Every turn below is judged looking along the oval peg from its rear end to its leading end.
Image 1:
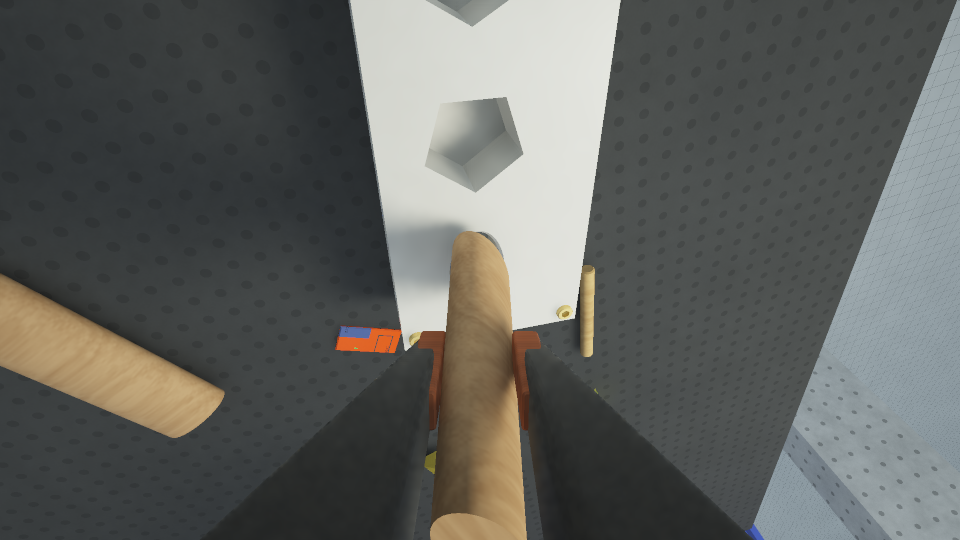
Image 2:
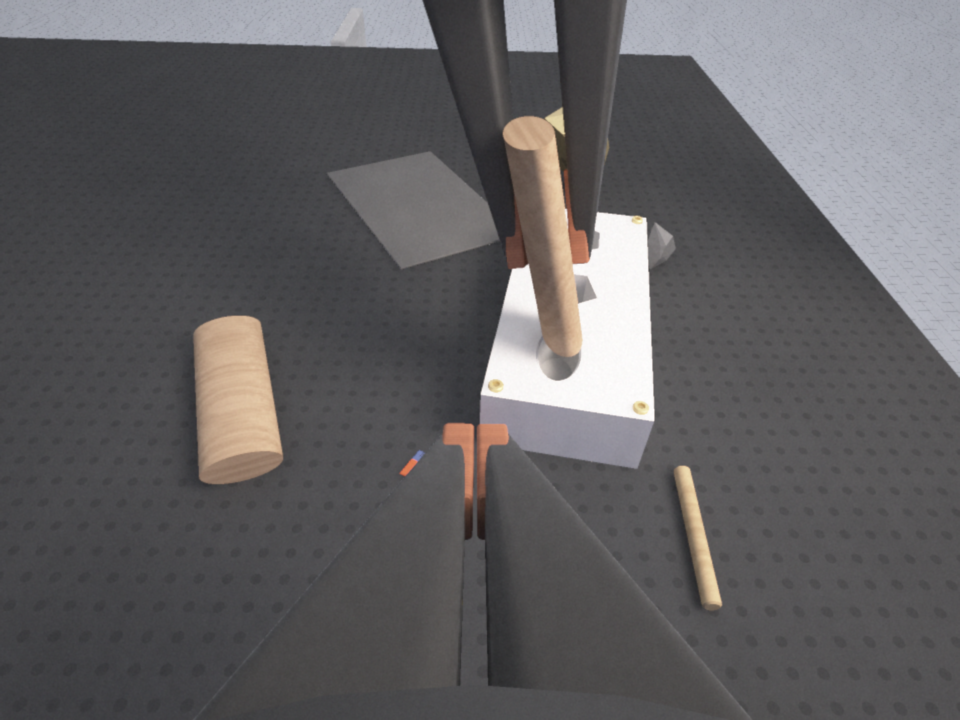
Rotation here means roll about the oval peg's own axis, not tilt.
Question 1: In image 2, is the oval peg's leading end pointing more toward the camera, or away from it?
away
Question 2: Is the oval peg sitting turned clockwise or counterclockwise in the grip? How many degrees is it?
counterclockwise, 20°
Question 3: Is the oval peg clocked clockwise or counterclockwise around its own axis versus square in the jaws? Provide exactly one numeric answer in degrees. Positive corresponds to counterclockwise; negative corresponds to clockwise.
+20
